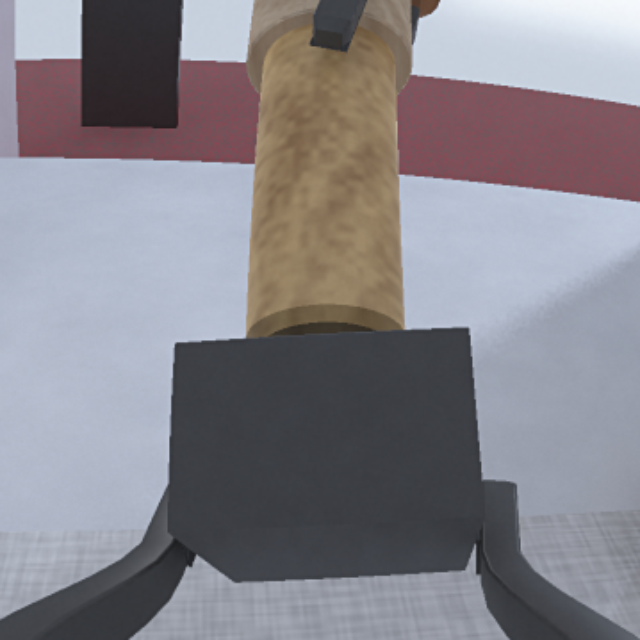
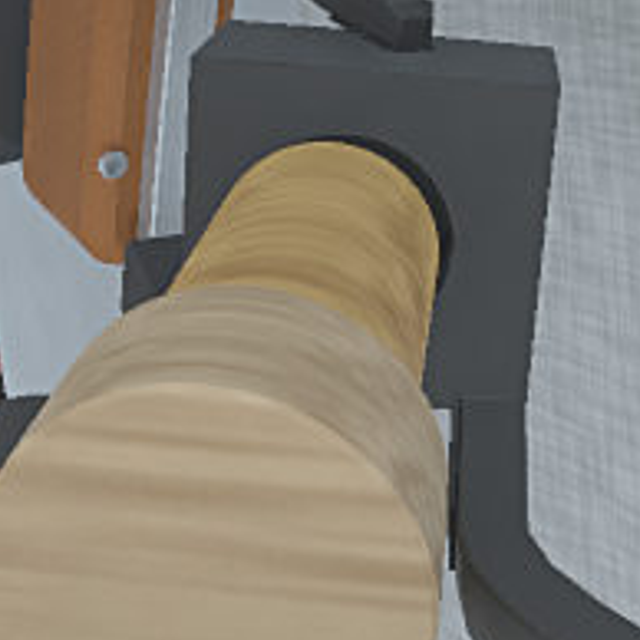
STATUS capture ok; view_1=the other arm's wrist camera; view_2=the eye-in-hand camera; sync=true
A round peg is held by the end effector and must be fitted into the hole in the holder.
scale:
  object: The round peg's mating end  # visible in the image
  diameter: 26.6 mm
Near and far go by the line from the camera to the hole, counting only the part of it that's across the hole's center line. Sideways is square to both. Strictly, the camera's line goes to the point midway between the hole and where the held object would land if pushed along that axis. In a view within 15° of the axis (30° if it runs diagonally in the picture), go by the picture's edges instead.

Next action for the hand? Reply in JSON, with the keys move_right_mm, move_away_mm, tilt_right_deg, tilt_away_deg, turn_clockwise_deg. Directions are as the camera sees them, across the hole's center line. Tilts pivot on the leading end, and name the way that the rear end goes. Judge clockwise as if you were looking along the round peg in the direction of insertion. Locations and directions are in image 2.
{"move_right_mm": 1.5, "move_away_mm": 0.6, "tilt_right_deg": 0, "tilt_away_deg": 0, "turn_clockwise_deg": 0}
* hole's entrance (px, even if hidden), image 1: [332, 385]
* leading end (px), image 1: [325, 351]
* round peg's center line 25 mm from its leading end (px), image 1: [325, 223]
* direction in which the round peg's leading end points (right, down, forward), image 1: [0.09, 0.95, -0.31]
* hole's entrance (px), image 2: [343, 241]
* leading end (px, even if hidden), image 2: [327, 246]
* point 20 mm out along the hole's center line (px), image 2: [325, 295]
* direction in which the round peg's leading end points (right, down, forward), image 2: [-0.04, -0.35, 0.93]
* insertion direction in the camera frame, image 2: [-0.04, -0.35, 0.93]
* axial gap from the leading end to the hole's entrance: 5.5 mm
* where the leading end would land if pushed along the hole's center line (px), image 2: [332, 233]
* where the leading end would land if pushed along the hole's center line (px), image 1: [326, 382]
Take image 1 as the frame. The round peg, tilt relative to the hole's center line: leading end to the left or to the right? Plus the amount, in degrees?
0 degrees
